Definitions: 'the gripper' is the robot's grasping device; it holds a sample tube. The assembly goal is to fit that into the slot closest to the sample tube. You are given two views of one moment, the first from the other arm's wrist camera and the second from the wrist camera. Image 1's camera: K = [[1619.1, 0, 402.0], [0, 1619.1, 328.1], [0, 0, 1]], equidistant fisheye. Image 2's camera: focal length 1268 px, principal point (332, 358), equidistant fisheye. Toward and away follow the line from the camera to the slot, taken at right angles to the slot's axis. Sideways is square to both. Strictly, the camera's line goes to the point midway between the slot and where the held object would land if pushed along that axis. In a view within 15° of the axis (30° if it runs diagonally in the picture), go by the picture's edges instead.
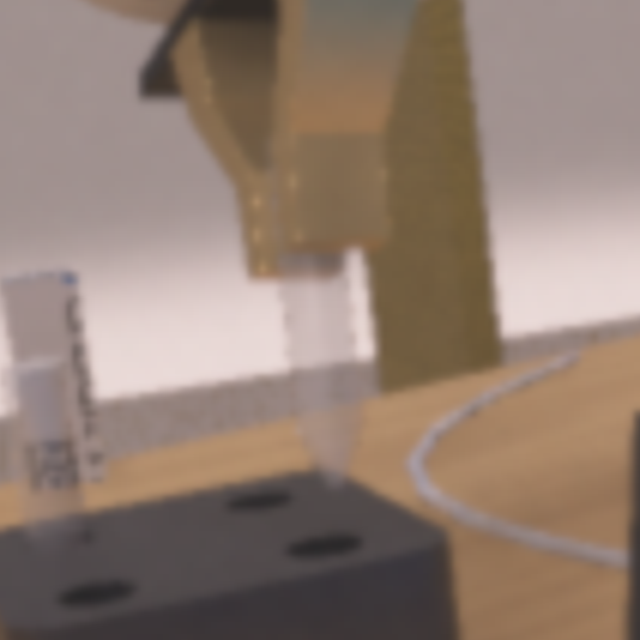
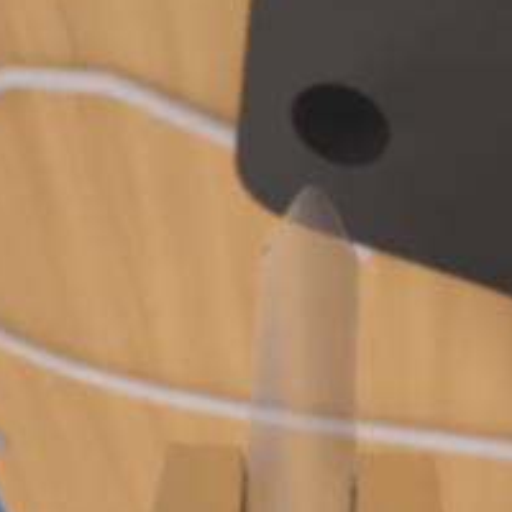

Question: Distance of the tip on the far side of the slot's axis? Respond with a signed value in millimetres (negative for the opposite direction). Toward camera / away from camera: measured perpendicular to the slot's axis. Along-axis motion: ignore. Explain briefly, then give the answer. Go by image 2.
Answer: Image 2: tip at (313, 192), slot at (340, 125)
Image 1: tip at (336, 488), slot at (324, 546)
Let g be the gap along the axis, d the offset away from image 2's camera, and s the offset to the right in image 2
s ≈ 0.8 mm
In image 2 it looks 7.6 mm out along the axis: 0.68 g + 0.73 d = 7.6
In image 1 it looks 8.0 mm out along the axis: 0.96 g + 0.02 d + 0.27 s = 8.0
Solving: g = 8.0 mm, d = 2.9 mm
Answer: 2.9
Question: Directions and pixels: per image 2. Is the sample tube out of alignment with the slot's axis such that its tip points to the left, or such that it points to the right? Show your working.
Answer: Tip at (313, 192)
30 mm back along its center line: (301, 447)
If it were straight, that would be at (204, 405)
The difference has a component of 106.3 px to the right
At about 10.85 px/mm, that's 106.3 / 10.85 = 9.8 mm
Its back end leans asin(9.8 / 30) = 19° that way, so its tip points to the left
Answer: Left
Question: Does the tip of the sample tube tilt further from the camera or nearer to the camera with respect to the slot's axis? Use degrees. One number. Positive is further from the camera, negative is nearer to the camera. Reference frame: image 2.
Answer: -3
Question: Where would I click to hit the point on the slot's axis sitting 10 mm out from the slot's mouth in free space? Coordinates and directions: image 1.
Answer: (315, 479)
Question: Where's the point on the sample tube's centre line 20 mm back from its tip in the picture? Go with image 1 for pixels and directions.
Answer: (322, 351)
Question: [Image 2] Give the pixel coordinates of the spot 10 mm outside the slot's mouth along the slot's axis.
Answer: (309, 183)
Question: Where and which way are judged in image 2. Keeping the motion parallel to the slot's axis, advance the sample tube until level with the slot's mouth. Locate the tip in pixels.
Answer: (337, 146)
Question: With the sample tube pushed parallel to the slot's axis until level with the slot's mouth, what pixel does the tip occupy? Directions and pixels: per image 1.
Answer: (343, 541)
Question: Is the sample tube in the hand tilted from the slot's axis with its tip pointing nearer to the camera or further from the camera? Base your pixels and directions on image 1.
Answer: Nearer
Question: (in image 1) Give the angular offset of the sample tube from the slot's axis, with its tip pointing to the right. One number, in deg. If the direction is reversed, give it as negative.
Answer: -1
